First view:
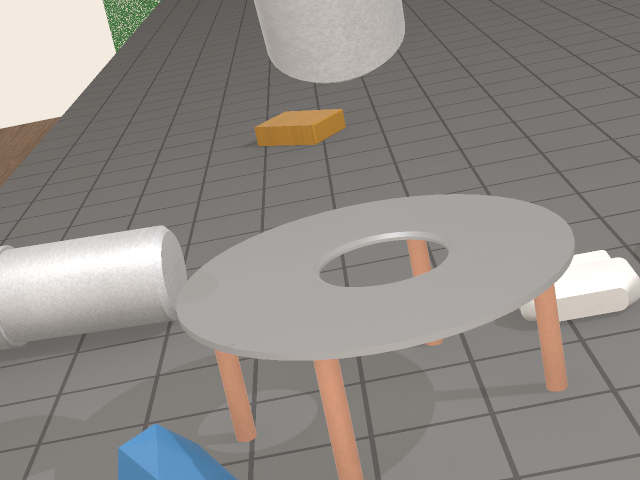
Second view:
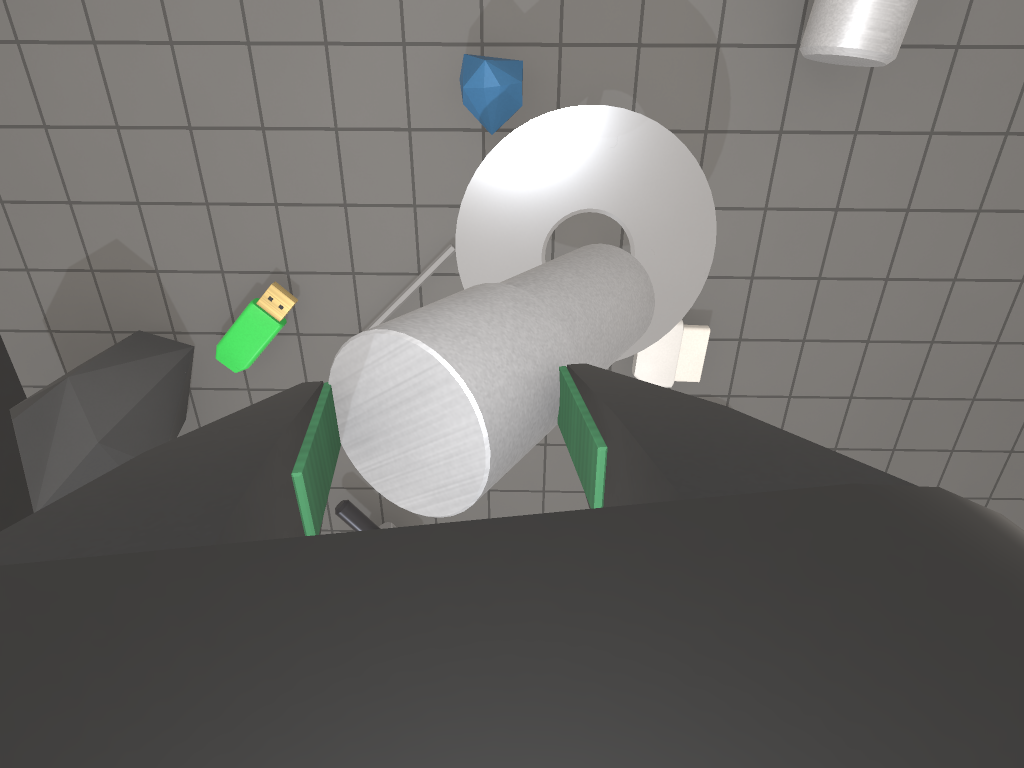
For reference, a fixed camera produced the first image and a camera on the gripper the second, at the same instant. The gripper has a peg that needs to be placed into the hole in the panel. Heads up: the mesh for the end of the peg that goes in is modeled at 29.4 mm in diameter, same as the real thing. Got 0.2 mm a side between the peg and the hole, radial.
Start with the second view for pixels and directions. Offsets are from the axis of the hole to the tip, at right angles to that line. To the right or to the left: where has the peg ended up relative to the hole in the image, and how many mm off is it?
To the left, 1 mm

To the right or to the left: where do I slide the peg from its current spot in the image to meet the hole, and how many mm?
To the right, 1 mm

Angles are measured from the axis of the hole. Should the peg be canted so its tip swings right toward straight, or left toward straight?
Left

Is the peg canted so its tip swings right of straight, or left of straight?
Right

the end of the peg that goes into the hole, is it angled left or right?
right

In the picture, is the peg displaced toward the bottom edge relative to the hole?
No
